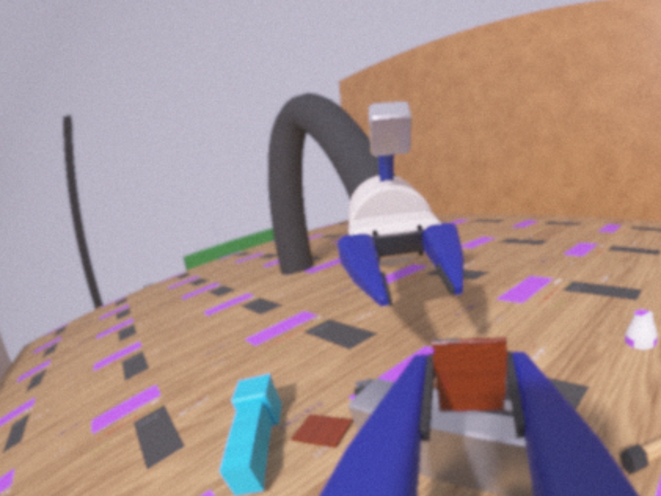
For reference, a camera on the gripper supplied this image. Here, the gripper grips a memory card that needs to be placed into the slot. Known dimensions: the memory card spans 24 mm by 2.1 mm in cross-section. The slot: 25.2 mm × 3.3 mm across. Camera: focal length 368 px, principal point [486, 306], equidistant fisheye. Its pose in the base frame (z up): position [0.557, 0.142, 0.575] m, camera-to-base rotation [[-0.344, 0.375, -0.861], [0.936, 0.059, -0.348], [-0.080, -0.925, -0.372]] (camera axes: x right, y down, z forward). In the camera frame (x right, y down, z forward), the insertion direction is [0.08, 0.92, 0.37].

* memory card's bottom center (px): [471, 409]
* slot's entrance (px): [485, 409]
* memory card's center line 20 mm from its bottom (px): [470, 368]
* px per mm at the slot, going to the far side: 1.5
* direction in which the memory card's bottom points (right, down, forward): [0.00, 0.87, 0.50]
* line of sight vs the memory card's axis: 44°
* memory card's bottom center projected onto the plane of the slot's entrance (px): [474, 432]

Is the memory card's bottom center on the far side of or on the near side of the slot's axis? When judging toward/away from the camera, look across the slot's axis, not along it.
near side

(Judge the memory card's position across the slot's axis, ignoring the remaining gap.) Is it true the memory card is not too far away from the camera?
Yes

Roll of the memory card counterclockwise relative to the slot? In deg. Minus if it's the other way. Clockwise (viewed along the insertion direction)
23

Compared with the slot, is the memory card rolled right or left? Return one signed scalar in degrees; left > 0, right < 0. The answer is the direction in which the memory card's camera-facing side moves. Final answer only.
-23

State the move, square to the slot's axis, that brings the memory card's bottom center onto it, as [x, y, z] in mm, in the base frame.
[-14.5, -0.9, 0.0]

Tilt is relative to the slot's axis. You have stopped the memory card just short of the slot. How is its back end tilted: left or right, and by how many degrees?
Right, 4°

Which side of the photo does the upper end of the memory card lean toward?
The right.

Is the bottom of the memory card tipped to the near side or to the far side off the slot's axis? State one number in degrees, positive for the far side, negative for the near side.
8

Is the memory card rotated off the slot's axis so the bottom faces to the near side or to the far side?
far side

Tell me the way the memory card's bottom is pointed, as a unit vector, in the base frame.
[-0.10, -0.12, -0.99]

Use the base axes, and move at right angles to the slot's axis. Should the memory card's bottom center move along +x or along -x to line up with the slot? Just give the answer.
-x

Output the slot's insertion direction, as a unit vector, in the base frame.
[0.00, 0.00, -1.00]
